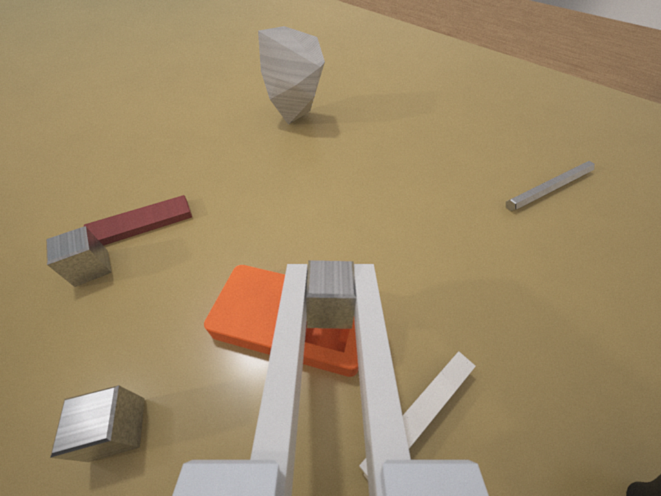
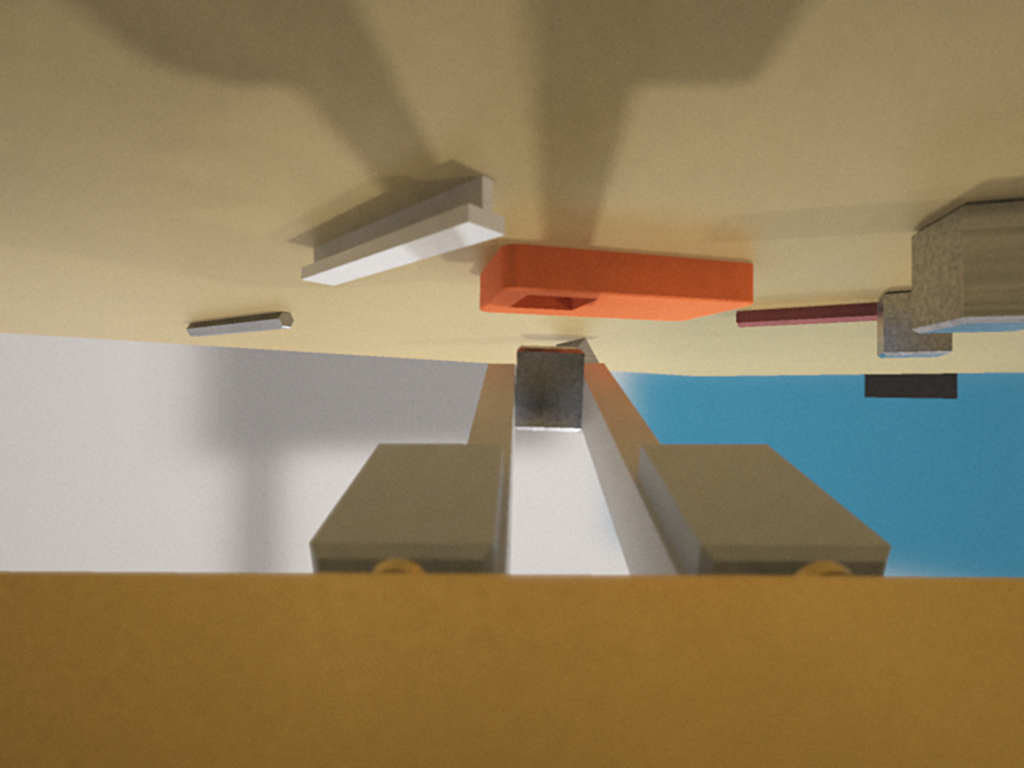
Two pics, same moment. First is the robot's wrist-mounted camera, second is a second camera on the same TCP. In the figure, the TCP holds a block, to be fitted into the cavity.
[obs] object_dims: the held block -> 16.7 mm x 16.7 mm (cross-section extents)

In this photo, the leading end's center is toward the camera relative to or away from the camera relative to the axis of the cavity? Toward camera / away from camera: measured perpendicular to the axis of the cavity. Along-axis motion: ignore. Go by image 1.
away
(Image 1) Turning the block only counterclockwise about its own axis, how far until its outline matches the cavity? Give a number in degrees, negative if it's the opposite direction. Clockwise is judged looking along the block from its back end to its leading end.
-15.0
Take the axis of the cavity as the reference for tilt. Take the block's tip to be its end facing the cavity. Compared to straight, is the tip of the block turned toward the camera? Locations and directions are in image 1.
Yes
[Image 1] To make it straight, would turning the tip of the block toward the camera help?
No
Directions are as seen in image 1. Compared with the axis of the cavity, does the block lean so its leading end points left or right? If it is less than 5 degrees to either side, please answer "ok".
ok
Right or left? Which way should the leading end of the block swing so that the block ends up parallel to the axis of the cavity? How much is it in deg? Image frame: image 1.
right, 1.3 degrees
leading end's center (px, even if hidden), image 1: (329, 310)
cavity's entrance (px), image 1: (327, 325)
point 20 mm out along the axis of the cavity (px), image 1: (328, 303)
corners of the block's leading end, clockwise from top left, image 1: (311, 295), (347, 295), (349, 327), (309, 327)
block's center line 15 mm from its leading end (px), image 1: (330, 286)
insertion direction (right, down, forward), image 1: [-0.01, 0.62, 0.78]
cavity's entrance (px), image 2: (551, 303)
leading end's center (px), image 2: (549, 347)
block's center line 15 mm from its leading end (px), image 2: (546, 403)
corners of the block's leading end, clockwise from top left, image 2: (520, 345), (574, 346), (580, 349), (520, 347)
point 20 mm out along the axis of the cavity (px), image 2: (551, 380)
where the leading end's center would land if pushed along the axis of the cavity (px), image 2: (549, 304)
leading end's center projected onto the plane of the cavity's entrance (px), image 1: (329, 323)
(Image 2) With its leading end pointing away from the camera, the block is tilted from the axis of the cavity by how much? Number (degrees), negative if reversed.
-7.4
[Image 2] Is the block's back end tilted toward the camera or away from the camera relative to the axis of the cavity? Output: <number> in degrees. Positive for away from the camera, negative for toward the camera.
7.4
